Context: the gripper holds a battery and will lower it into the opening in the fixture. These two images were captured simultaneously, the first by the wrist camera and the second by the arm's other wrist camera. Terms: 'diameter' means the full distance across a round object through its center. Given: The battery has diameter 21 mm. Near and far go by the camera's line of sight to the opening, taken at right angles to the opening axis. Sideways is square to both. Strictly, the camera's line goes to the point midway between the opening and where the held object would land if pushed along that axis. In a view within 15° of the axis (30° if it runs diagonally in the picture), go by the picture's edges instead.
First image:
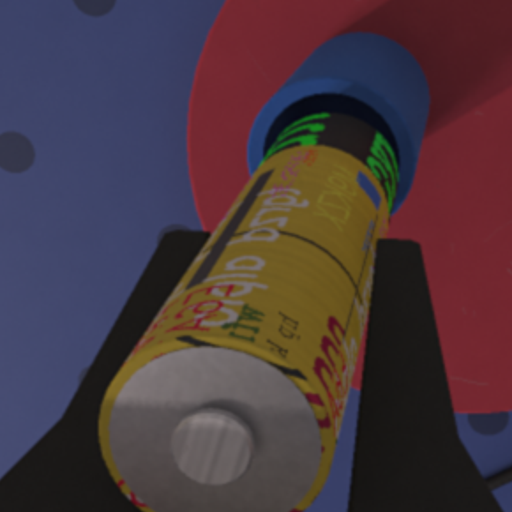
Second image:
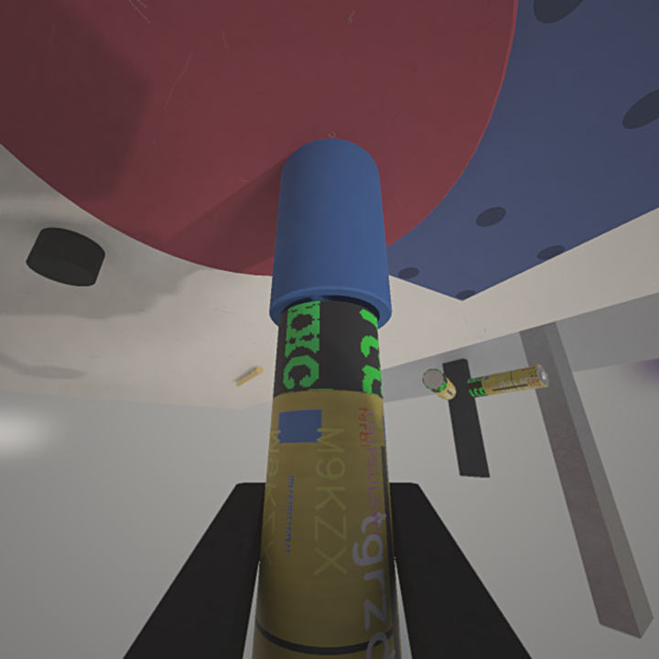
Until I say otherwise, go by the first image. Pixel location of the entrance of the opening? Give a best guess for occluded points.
(331, 159)
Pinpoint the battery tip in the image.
(332, 175)
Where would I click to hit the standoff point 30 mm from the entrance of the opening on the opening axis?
(295, 228)
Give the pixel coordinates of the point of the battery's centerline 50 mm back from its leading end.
(264, 331)
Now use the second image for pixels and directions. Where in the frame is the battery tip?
(327, 323)
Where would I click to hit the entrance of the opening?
(330, 319)
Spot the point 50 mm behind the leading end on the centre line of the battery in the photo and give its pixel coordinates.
(326, 634)
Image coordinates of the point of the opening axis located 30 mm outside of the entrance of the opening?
(330, 466)
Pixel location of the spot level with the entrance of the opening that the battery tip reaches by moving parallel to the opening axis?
(328, 315)
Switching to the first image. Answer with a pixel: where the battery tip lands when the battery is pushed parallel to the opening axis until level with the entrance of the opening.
(334, 171)
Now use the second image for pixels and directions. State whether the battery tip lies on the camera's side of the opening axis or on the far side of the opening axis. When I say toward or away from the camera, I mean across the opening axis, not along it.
Camera's side
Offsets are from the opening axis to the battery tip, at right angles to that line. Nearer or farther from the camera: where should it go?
farther
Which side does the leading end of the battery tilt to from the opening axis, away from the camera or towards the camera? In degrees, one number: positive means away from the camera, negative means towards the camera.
1
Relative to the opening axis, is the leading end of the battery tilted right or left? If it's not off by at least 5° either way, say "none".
none
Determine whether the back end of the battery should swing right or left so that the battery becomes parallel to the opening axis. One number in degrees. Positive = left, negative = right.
0
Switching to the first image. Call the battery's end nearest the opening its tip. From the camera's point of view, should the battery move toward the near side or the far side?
Toward the near side.
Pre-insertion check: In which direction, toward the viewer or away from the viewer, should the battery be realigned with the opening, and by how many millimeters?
Toward the viewer, 1.6 mm
